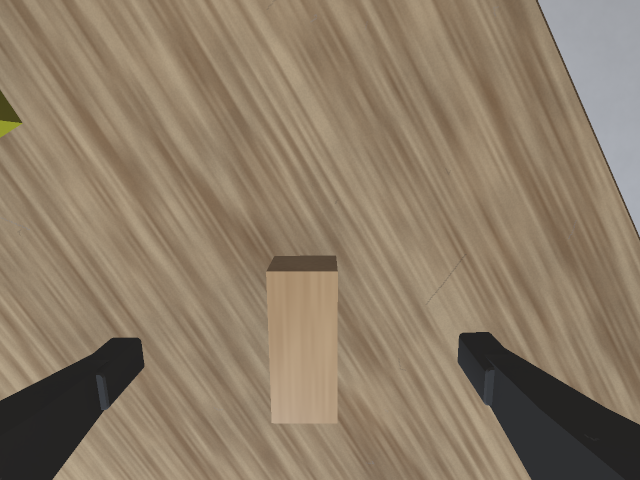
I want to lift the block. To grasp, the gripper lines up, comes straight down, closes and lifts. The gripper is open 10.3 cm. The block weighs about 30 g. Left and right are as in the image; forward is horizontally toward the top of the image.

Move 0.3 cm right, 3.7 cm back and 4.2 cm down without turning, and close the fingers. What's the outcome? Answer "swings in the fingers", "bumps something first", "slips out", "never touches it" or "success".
success

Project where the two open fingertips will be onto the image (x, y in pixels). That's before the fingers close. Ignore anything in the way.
(200, 381) and (427, 378)

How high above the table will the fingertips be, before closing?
1.4 cm
